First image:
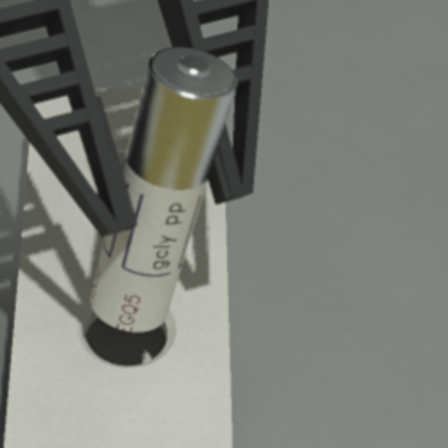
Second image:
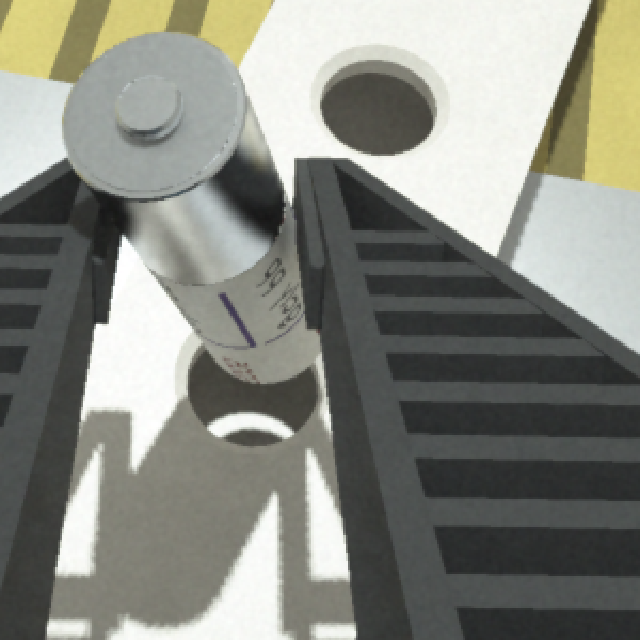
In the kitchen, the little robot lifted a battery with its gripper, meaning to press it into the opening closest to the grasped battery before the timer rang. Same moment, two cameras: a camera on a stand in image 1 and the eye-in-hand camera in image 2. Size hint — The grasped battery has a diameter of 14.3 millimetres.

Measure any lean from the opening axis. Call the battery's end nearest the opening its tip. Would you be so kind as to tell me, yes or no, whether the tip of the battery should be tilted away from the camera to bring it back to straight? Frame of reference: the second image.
No
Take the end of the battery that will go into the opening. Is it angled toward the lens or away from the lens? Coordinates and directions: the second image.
Away from the lens
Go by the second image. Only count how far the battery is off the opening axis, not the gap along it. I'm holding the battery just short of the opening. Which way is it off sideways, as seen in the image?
Right.
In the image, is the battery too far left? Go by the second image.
No
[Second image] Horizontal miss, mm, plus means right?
1 mm
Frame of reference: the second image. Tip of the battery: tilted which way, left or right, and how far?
12° to the right
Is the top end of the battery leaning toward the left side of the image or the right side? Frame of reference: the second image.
Left side
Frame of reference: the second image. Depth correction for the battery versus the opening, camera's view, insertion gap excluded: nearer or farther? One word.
nearer
